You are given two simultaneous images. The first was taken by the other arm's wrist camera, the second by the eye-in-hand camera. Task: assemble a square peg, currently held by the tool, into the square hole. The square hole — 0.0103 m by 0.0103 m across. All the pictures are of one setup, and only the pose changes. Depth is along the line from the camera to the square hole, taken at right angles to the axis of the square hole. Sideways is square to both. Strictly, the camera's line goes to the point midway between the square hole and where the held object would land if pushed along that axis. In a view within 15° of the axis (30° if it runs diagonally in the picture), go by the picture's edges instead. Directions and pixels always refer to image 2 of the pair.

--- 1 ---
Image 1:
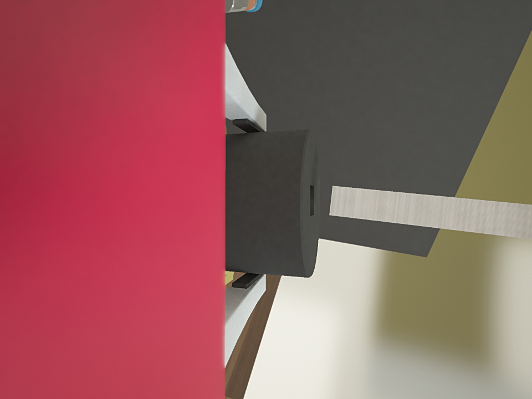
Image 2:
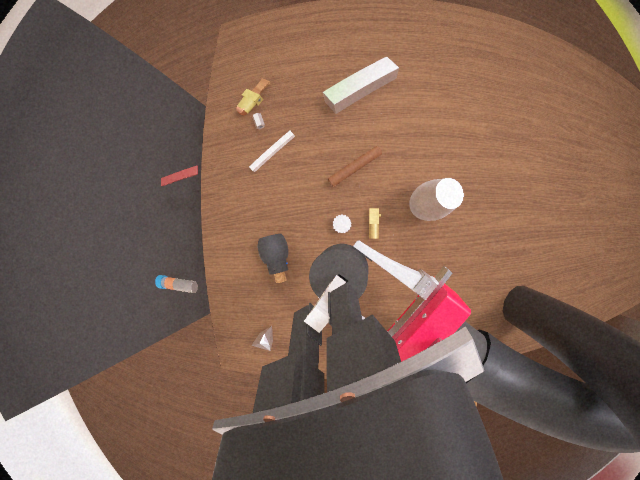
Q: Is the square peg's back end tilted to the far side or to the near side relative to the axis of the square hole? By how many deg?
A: Near side, 6 degrees
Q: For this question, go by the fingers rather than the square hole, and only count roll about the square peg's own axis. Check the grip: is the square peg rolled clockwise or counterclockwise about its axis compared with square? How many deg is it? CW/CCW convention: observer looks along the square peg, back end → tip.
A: Counterclockwise, 20 degrees
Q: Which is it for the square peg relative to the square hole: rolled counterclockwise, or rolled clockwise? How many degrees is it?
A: Clockwise, 2 degrees

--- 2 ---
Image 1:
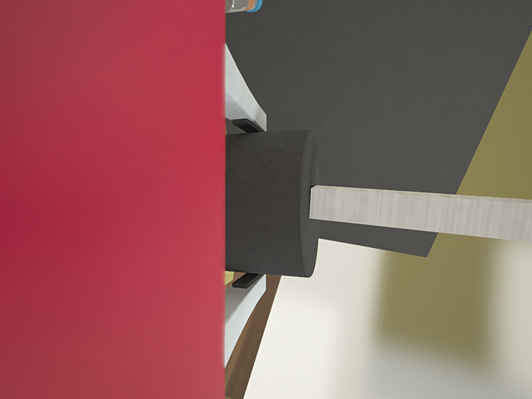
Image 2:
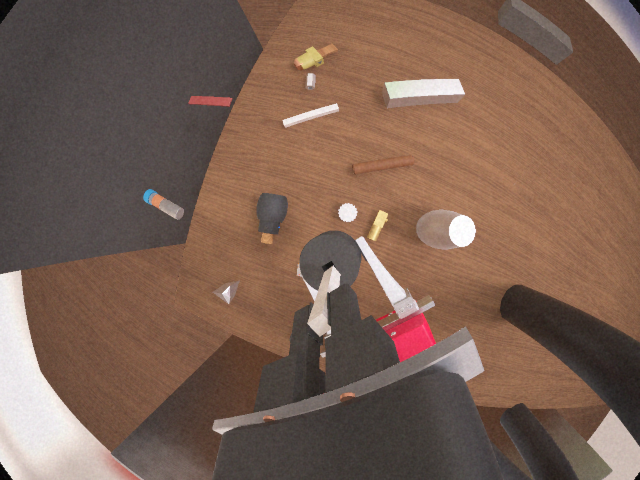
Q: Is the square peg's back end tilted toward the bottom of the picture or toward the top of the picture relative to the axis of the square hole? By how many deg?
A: Down, 1 degree
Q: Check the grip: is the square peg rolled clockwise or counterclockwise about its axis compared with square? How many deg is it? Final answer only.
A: Counterclockwise, 5 degrees
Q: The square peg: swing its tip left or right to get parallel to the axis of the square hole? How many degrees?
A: Right, 6 degrees
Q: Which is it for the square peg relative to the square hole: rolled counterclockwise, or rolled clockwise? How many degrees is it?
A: Counterclockwise, 8 degrees

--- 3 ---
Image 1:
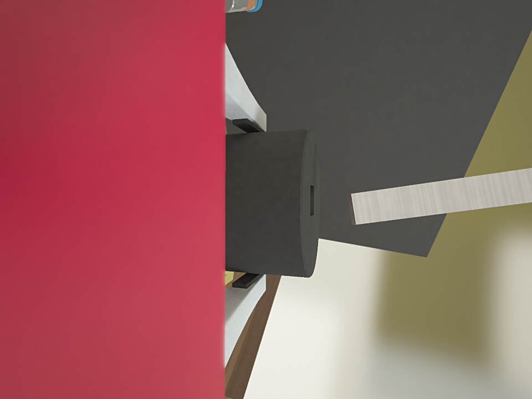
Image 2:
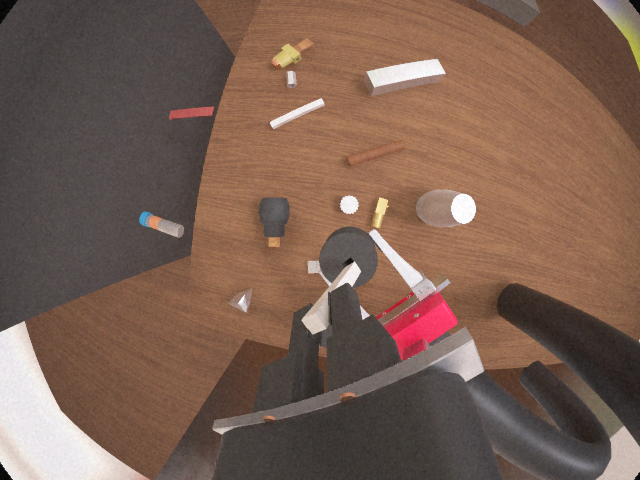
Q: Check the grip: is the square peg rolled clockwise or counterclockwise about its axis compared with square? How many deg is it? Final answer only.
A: 0 degrees
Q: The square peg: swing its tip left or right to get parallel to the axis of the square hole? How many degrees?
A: Left, 11 degrees
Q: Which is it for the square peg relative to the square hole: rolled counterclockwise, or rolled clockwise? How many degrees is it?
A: Clockwise, 5 degrees
